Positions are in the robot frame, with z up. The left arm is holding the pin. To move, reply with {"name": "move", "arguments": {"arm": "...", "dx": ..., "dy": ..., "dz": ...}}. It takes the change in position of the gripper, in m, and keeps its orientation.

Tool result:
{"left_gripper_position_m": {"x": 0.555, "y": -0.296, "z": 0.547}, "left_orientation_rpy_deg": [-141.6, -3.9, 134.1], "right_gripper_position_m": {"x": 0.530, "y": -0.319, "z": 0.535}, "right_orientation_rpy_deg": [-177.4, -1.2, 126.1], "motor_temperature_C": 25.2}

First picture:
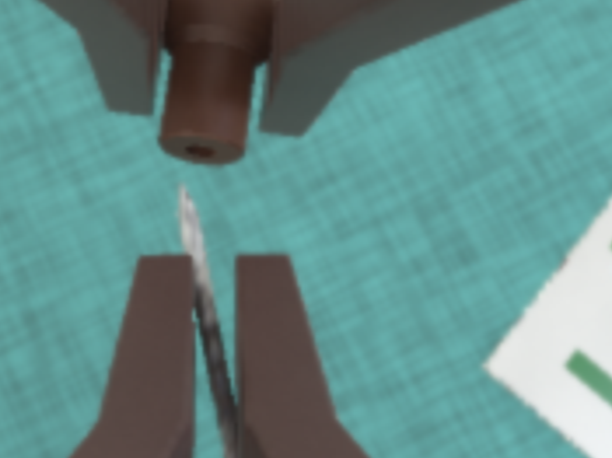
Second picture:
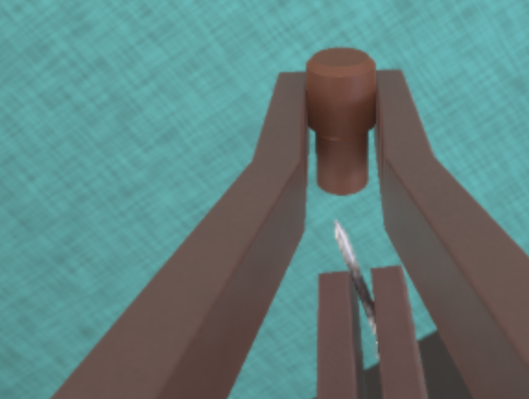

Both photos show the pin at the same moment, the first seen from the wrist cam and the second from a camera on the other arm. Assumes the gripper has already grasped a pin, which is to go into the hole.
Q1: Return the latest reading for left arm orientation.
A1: [-141.6, -3.9, 134.1]

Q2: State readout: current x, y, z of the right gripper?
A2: {"x": 0.530, "y": -0.319, "z": 0.535}
